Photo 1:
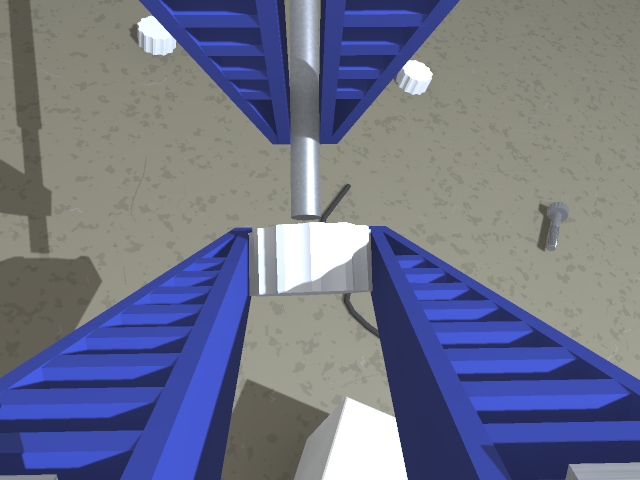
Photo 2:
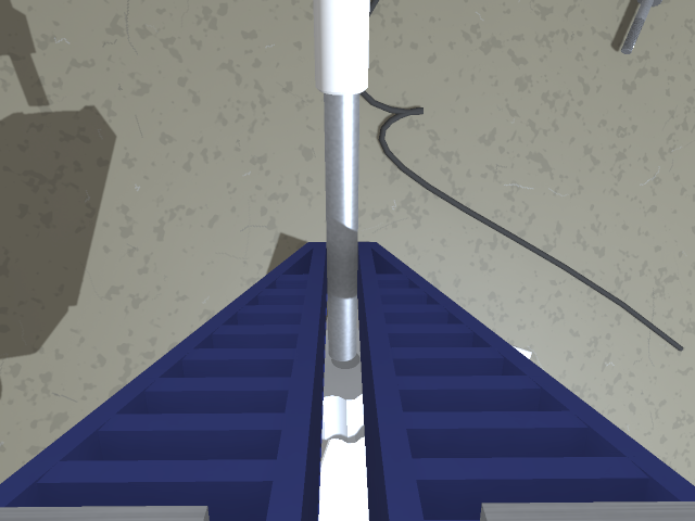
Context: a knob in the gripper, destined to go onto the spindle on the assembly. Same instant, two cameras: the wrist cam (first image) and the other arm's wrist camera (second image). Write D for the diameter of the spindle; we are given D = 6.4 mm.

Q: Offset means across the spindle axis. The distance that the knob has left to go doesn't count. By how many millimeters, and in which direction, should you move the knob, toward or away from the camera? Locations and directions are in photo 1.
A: 1.1 mm toward the camera
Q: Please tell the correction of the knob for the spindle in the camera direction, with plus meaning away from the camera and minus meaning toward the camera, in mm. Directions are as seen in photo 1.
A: -1.1 mm
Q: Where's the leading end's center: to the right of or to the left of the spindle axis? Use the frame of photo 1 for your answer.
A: right
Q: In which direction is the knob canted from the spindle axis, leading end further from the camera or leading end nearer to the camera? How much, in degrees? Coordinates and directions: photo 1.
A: 1° nearer
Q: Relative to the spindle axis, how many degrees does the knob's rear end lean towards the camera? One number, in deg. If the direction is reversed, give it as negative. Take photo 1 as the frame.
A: -1
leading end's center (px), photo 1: [309, 232]
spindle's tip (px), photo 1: [305, 217]
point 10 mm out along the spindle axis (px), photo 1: [306, 264]
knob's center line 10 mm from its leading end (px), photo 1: [311, 278]
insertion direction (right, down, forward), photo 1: [-0.01, -0.99, 0.15]
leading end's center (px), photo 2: [345, 359]
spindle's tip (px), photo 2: [342, 352]
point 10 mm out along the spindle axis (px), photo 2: [342, 385]
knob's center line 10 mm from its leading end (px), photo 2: [346, 391]
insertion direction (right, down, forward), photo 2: [0.00, -0.87, -0.50]
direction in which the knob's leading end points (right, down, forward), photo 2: [-0.02, -0.86, -0.51]
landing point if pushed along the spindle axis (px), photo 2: [345, 349]
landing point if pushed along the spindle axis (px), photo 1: [309, 218]
